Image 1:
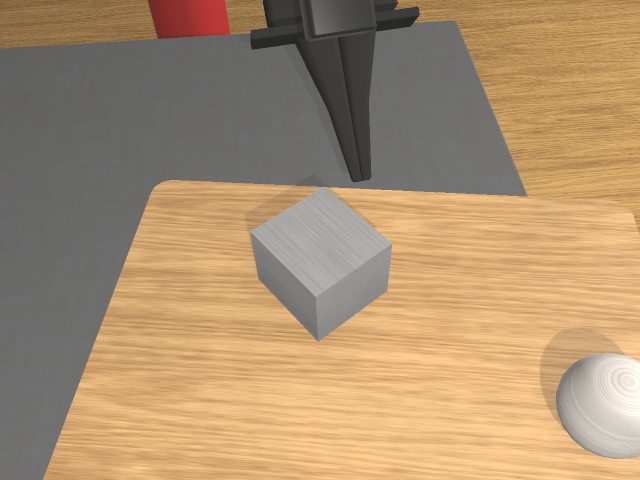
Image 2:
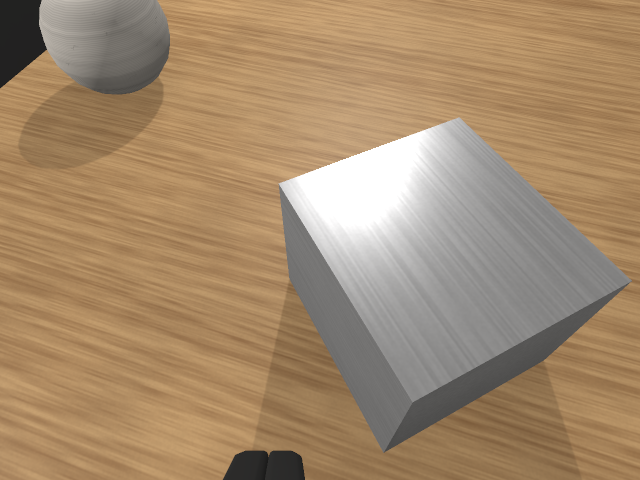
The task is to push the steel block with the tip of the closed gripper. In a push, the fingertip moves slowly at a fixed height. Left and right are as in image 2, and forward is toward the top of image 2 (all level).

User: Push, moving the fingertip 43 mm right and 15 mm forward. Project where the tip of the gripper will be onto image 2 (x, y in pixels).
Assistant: (477, 382)

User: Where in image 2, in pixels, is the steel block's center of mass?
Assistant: (422, 279)

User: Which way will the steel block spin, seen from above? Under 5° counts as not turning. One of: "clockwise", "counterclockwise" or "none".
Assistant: counterclockwise

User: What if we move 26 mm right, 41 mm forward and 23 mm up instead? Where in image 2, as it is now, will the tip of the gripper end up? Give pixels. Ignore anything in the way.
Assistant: (399, 215)

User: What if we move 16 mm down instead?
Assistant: (275, 473)

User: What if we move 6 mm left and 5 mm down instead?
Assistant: (243, 464)

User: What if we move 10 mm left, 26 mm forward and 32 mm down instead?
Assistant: (250, 378)
